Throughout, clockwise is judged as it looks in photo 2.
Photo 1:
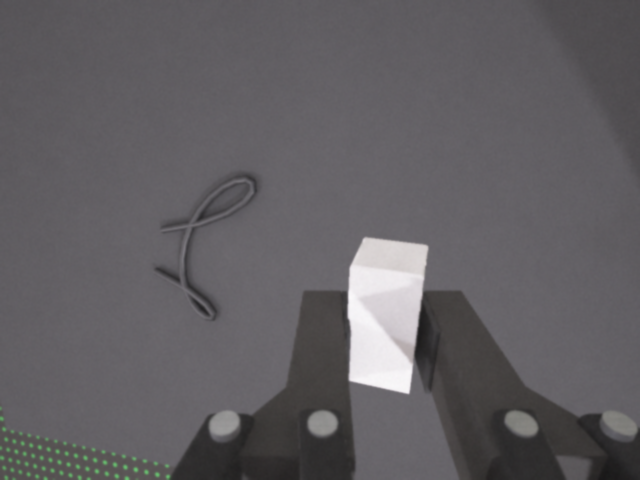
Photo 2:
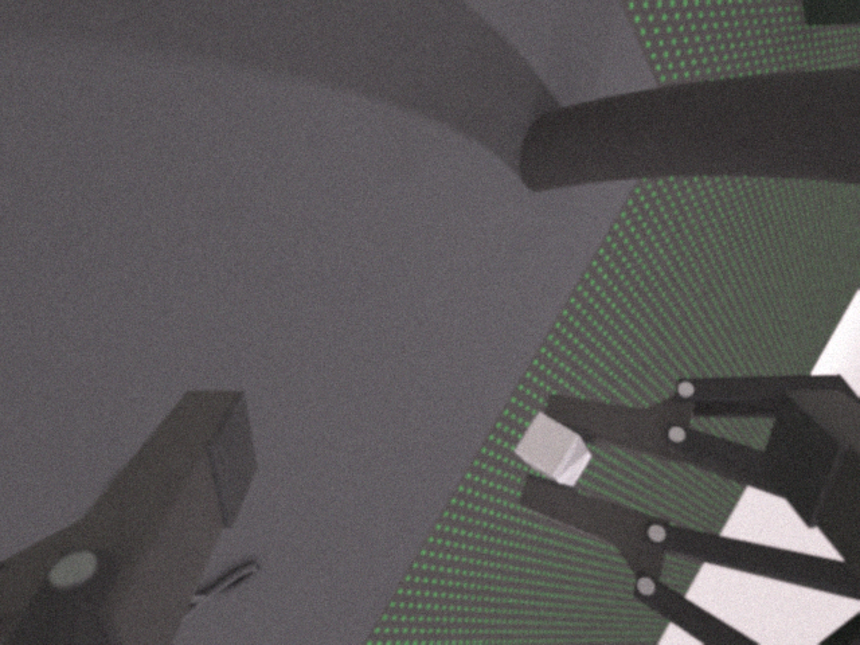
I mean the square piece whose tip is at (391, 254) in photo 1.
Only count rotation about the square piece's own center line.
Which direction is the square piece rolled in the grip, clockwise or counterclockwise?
Clockwise
